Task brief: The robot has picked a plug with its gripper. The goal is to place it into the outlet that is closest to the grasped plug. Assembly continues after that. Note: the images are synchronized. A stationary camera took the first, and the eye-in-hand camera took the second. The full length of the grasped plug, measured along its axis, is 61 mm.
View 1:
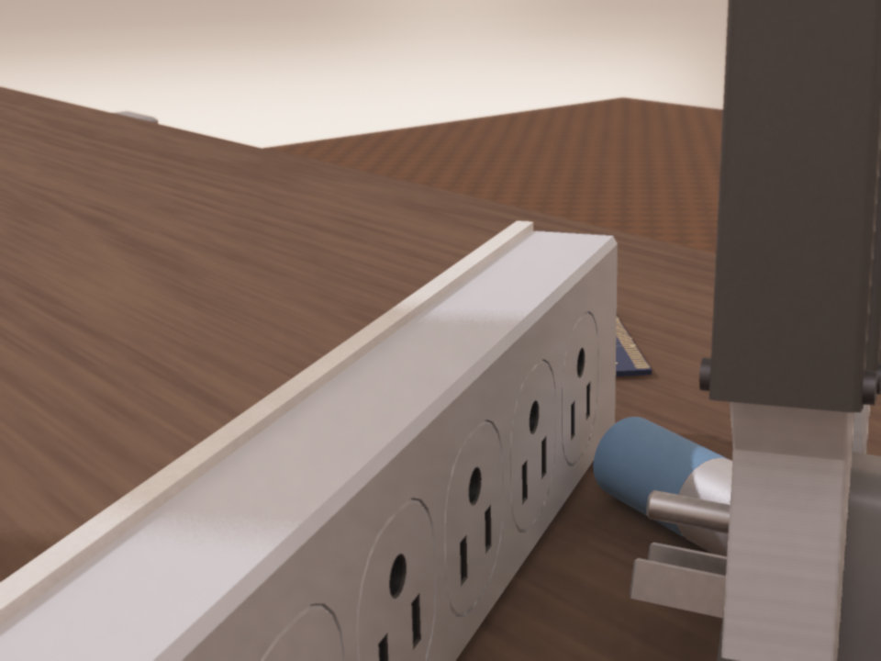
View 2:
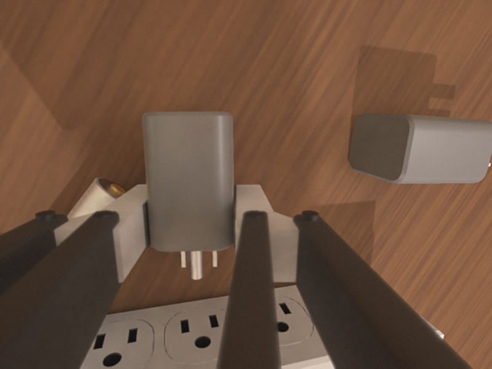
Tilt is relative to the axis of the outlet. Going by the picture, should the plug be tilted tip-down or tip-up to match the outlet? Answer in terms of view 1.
tip-down

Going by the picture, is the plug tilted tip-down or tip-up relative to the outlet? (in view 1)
tip-up

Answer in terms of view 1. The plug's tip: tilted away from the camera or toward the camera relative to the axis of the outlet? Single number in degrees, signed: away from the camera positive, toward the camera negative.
-1.3

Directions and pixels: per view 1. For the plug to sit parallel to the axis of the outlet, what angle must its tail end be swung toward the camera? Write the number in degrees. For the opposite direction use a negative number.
1.3

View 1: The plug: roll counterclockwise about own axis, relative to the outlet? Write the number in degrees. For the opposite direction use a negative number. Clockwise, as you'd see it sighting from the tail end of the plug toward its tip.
-13.8

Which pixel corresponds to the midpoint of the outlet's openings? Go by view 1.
(475, 517)

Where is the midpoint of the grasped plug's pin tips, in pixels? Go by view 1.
(644, 538)

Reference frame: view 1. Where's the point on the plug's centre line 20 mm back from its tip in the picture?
(767, 563)

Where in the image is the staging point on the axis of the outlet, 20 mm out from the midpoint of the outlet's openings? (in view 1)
(588, 533)

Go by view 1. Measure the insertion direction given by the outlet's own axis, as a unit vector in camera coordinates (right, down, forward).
[-0.93, -0.08, 0.35]

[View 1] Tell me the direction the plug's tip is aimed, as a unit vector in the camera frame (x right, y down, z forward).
[-0.93, -0.14, 0.33]

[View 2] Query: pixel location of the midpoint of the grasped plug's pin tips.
(198, 270)

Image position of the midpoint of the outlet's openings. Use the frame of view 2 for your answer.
(200, 331)

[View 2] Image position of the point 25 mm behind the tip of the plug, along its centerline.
(196, 209)

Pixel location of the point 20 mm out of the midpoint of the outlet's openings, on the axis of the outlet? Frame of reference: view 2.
(199, 290)

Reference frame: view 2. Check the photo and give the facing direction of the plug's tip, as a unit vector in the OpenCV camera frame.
[0.01, 0.98, 0.19]

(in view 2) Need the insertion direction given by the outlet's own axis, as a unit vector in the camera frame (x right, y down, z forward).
[0.00, 0.97, 0.25]

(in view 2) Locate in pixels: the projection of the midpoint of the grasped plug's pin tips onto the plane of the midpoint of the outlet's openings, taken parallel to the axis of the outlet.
(201, 332)

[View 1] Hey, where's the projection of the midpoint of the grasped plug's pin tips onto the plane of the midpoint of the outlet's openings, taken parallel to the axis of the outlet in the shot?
(475, 515)

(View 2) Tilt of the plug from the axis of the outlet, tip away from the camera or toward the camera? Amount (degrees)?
3.5° toward
